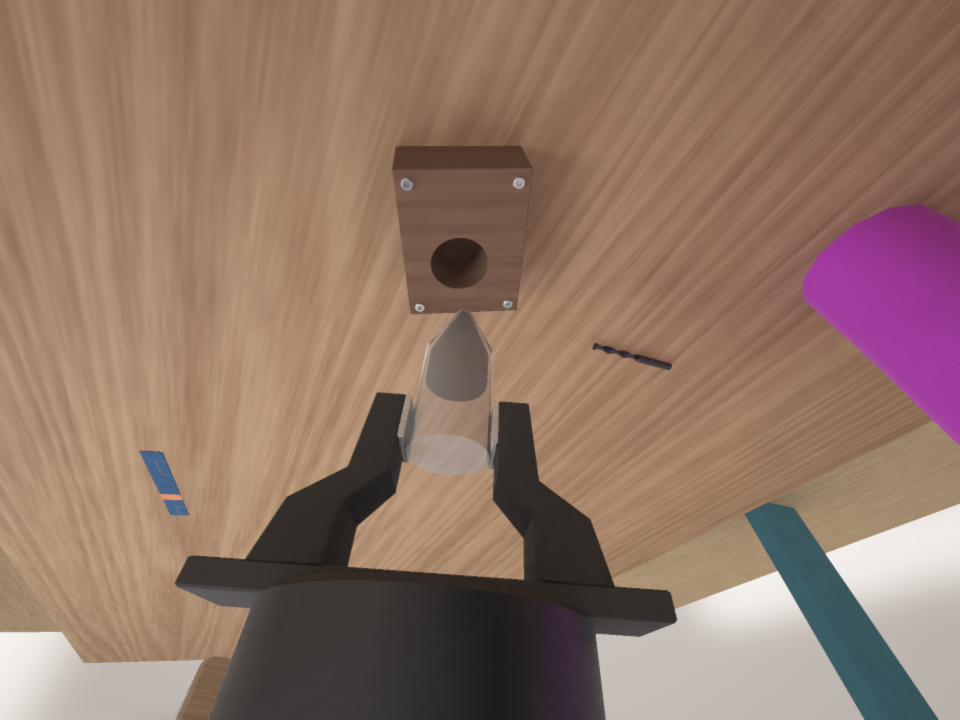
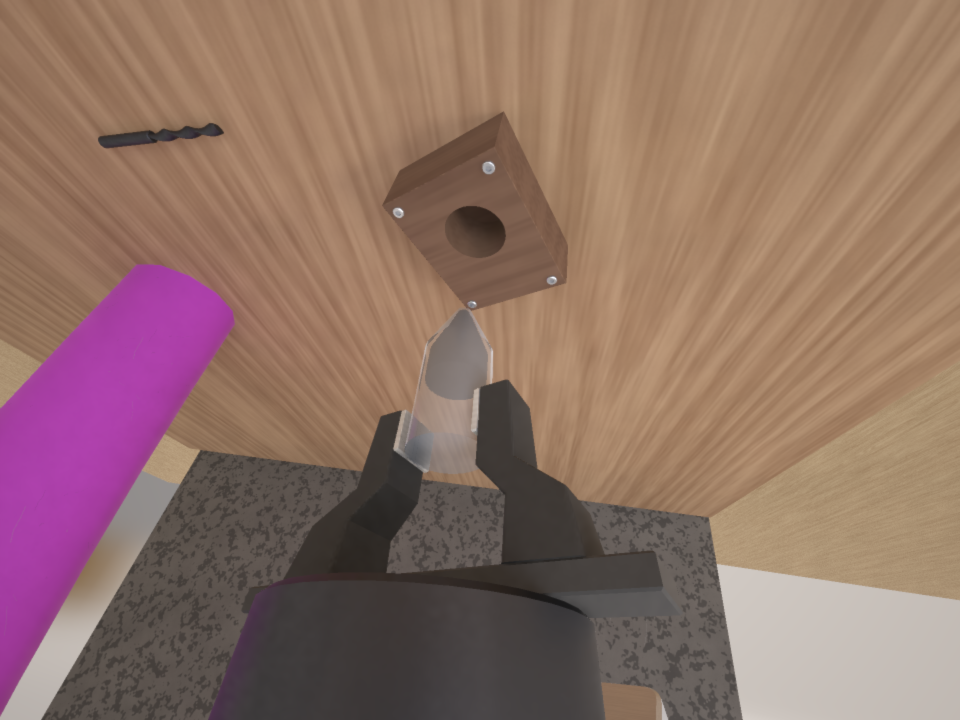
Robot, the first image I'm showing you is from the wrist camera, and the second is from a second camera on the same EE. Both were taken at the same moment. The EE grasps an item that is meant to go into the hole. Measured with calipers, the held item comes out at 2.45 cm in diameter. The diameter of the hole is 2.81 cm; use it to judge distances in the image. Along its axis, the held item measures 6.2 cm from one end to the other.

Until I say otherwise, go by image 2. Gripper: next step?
Swing the item's tail end 4.1° left and 8.2° to the far side, pivoting on its tip. Move the item 4 mm left and 3 mm to the near side. Then push it straight in.
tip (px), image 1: (464, 314)
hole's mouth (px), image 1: (459, 264)
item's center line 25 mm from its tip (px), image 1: (459, 361)
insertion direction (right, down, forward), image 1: [-0.10, -0.70, 0.70]
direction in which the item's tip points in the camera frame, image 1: [0.05, -0.74, 0.67]
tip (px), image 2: (464, 313)
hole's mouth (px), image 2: (475, 233)
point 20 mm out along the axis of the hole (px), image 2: (467, 263)
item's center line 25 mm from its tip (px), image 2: (458, 360)
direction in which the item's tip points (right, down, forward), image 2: [0.05, -0.74, 0.67]
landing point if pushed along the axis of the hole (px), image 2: (481, 240)
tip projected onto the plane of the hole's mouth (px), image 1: (458, 256)
